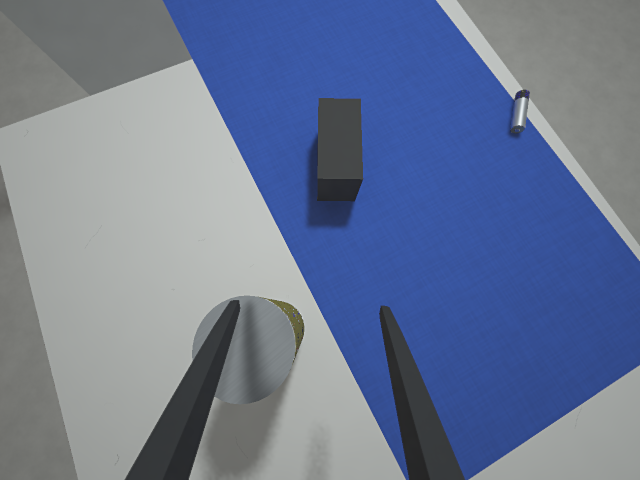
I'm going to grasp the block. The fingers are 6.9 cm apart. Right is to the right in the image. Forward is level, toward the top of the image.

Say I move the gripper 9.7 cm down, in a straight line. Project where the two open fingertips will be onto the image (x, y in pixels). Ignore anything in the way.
(270, 305) and (353, 308)

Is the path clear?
No
